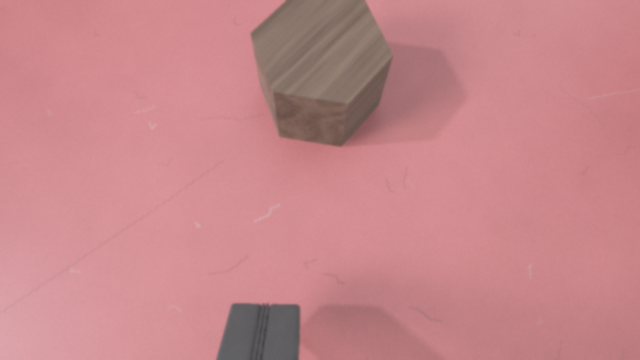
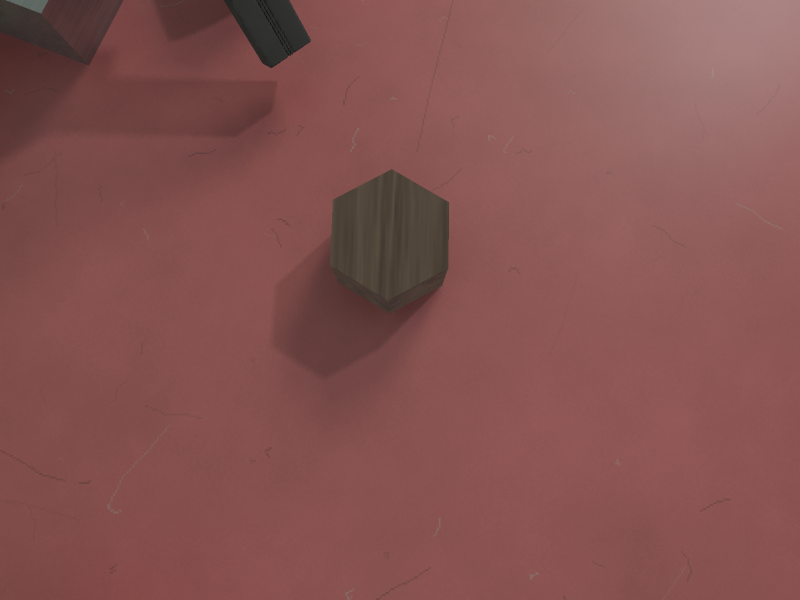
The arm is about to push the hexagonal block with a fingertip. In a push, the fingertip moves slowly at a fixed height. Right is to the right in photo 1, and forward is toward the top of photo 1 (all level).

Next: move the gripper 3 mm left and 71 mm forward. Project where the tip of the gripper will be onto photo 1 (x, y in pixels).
(265, 58)

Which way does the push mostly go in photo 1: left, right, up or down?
up

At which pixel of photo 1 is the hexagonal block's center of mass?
(320, 72)

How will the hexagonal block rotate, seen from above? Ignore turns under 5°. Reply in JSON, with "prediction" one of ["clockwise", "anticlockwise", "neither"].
{"prediction": "clockwise"}

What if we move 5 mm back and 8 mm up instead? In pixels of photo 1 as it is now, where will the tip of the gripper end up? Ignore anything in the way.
(261, 343)

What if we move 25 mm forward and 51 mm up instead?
(240, 113)

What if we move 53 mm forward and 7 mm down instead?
(276, 126)

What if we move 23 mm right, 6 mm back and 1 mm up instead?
(369, 351)

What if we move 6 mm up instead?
(263, 319)
